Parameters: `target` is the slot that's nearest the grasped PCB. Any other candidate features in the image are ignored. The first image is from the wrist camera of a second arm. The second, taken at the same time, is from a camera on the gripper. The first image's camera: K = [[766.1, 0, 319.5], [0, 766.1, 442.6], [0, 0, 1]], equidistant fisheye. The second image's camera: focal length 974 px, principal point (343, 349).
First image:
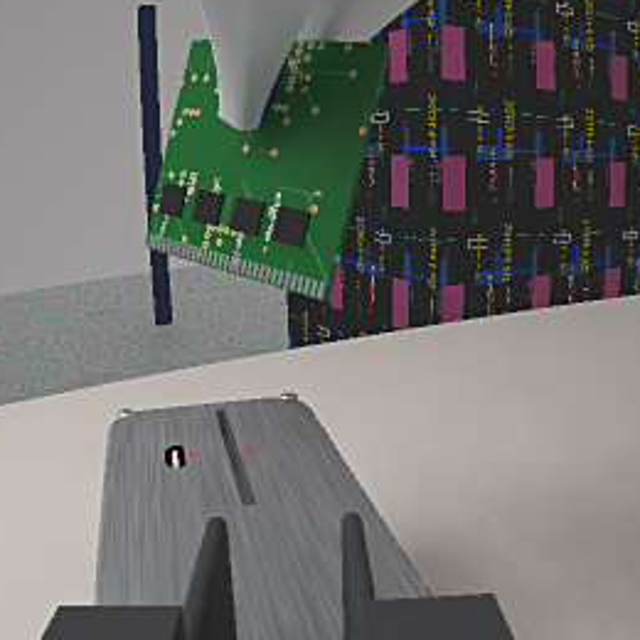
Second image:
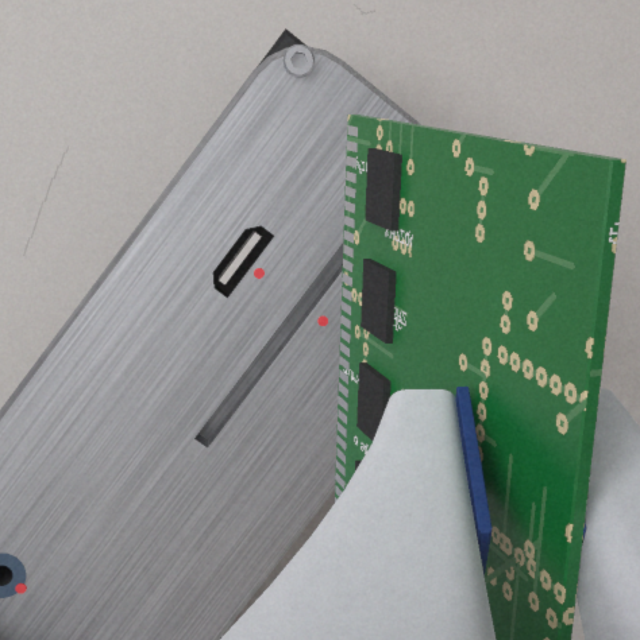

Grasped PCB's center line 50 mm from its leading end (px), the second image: (530, 484)
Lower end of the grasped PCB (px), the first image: (226, 271)
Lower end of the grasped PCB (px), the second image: (344, 343)
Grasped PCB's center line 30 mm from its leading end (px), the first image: (253, 150)
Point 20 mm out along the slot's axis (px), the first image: (227, 376)
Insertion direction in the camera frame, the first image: [0.02, 0.93, 0.38]
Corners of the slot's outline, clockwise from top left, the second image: (403, 163), (416, 173), (207, 448), (194, 438)
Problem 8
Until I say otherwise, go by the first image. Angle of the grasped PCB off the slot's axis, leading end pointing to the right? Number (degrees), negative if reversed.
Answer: -15
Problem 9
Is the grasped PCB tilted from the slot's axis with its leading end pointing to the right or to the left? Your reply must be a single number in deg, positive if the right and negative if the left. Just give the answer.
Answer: -15
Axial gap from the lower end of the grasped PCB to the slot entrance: 46.2 mm
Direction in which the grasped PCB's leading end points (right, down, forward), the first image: [-0.23, 0.93, 0.27]
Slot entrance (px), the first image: (232, 450)
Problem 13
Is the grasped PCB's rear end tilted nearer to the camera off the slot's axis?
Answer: No
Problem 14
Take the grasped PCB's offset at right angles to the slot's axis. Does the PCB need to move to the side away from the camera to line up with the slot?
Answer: No
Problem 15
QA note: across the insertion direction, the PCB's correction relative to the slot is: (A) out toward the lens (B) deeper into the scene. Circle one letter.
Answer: A
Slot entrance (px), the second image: (304, 307)
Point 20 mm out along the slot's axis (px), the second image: (314, 320)
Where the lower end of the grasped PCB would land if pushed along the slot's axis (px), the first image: (237, 448)
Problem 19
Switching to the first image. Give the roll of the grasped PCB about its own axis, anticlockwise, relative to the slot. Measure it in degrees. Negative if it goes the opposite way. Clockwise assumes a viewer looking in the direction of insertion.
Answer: 38
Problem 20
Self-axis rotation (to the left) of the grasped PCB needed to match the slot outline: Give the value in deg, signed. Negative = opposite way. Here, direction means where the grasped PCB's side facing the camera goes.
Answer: 38
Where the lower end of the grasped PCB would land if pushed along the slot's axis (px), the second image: (313, 306)
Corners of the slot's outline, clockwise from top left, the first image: (214, 410), (225, 409), (257, 504), (242, 506)
